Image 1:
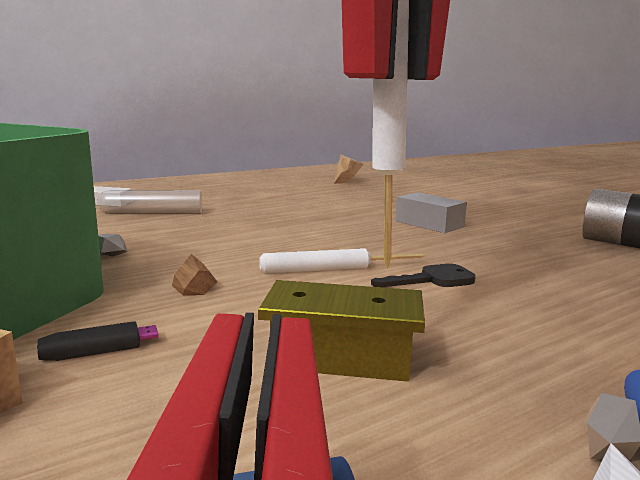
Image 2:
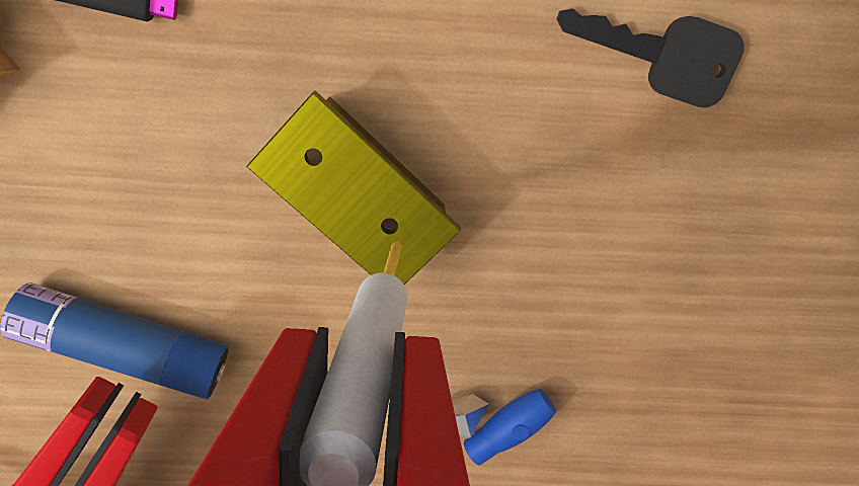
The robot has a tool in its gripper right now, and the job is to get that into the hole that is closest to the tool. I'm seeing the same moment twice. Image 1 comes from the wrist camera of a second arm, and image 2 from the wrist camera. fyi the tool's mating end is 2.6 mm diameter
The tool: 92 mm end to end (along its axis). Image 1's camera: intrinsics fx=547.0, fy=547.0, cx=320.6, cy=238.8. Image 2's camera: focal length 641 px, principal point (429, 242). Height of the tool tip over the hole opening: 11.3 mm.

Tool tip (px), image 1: (387, 268)
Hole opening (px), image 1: (378, 300)
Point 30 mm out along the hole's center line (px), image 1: (383, 216)
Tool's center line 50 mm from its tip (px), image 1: (389, 121)
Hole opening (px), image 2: (389, 226)
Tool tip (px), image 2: (397, 241)
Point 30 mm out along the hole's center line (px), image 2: (383, 265)
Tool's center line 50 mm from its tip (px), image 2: (374, 327)
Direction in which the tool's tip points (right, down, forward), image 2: [0.04, -0.33, 0.94]
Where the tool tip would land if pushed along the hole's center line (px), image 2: (399, 228)
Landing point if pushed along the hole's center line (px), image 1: (385, 299)
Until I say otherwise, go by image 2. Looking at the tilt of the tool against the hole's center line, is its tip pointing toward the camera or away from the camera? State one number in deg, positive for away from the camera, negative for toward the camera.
0.0
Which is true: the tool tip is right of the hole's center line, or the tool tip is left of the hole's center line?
Right
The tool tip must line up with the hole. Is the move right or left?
Left
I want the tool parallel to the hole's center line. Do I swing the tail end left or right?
Right
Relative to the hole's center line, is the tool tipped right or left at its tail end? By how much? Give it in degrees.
Left, 3.1 deg
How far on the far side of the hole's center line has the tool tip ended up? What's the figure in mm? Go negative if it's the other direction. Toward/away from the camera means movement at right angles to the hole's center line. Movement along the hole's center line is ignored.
0.2
